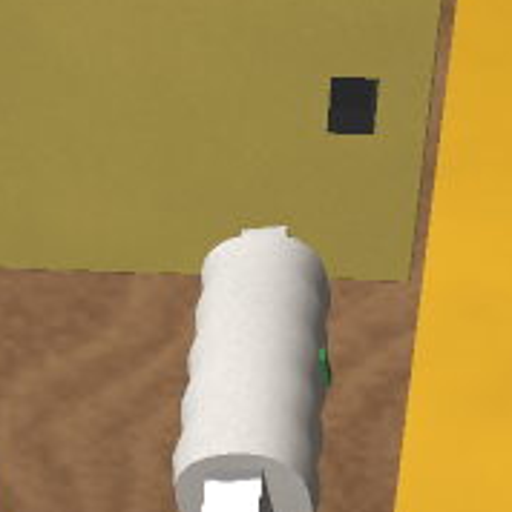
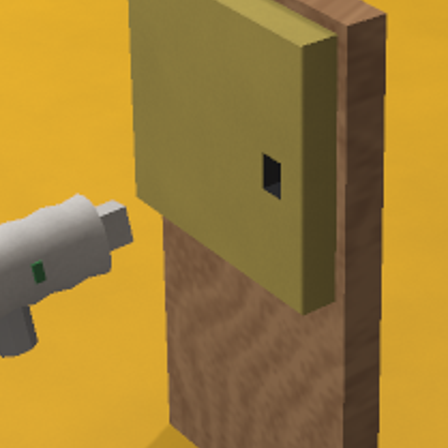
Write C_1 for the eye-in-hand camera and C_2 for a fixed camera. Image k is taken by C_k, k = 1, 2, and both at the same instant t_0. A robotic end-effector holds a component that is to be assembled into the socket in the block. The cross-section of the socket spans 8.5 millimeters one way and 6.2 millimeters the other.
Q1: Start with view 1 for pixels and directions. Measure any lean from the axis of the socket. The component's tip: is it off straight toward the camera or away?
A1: Toward, by 4.5°.
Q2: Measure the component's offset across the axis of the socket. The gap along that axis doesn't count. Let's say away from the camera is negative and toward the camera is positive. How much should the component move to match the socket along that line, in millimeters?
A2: +3.7 mm
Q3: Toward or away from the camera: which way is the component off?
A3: Away from the camera
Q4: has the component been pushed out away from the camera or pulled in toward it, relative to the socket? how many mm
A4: pushed out away from the camera, 3.7 mm
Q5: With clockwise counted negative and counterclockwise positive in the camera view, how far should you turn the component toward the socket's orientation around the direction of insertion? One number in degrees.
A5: -12.2°
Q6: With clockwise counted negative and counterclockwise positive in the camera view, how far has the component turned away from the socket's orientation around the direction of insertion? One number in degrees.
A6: +12.2°
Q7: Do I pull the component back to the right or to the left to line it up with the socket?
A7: right
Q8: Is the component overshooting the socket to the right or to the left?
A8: left
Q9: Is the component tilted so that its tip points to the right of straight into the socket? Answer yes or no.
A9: yes
